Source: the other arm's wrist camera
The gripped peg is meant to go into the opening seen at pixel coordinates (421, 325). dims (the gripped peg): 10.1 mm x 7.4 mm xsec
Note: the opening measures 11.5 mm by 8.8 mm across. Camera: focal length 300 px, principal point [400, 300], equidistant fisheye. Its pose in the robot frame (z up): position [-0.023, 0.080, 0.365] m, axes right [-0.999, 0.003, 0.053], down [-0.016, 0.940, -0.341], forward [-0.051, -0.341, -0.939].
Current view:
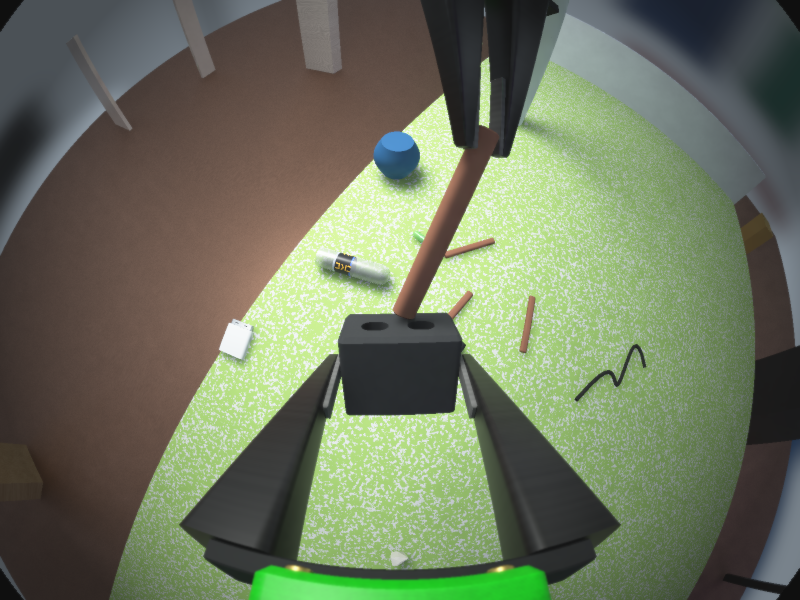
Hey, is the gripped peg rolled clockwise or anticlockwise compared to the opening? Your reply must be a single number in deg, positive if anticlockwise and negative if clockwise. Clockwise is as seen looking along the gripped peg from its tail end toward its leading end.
5

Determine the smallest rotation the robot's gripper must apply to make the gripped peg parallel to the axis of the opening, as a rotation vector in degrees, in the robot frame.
[6, 14, 17]

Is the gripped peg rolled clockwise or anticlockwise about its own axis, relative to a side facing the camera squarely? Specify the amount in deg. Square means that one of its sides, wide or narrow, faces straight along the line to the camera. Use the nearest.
anticlockwise, 18°

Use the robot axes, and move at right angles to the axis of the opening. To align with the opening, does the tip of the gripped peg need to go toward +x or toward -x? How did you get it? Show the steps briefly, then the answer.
Move to the right ≈ 7.7 mm, along [-1.00, 0.03, 0.09]
Move further from the camera ≈ -4.0 mm, along [-0.08, -0.63, -0.77]
x: 7.7 × -1.0 + -4.0 × -0.08 = -7.4 mm
Answer: -x

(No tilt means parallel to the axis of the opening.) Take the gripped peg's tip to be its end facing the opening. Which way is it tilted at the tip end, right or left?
left

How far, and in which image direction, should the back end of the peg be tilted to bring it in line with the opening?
23° to the left

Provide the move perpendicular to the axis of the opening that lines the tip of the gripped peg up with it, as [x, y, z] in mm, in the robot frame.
[-7.3, 2.7, 3.8]

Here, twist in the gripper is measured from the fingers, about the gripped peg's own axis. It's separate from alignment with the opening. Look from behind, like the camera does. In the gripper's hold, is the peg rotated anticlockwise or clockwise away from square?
It's rotated clockwise by 23 degrees.

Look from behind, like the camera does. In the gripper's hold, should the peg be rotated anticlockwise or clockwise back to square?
It should be rotated anticlockwise by 23 degrees.

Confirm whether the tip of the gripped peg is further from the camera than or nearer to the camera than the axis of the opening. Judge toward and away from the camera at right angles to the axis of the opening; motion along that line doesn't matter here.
further

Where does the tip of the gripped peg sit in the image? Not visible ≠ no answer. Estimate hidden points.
[402, 314]

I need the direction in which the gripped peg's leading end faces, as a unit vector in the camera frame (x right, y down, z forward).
[-0.38, 0.84, 0.38]

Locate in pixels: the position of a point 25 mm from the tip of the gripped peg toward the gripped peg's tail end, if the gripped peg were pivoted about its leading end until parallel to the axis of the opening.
[402, 256]

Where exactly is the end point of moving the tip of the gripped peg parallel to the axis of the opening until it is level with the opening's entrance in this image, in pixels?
[402, 321]
